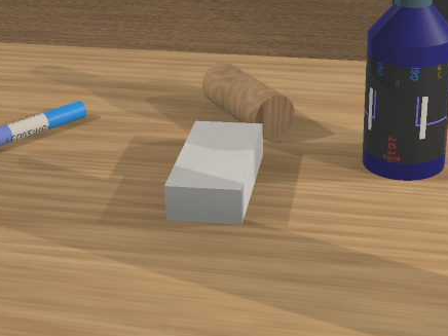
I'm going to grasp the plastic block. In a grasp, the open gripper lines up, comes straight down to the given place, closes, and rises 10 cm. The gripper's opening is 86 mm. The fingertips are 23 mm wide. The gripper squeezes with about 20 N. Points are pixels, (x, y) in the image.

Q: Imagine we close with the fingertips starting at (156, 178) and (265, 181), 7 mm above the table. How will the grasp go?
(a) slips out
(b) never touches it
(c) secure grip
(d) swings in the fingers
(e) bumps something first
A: c
